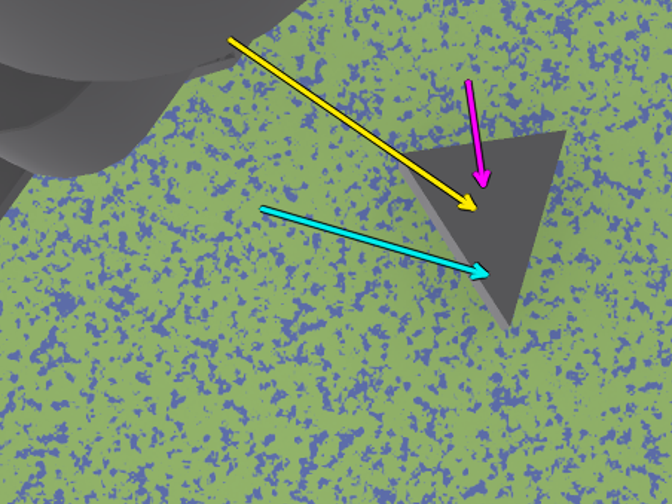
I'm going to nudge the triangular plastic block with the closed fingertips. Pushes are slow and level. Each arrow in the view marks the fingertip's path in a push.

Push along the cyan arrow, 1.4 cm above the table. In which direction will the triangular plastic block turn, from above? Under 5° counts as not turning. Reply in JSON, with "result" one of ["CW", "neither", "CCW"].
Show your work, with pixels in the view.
The push goes from (262, 208) to (485, 274).
In the view, it goes mostly right.
The center of mass is at (488, 209).
The push's line passes below the center of mass.
Pushing right, below the center of mass, turns it counterclockwise.
Answer: {"result": "CCW"}
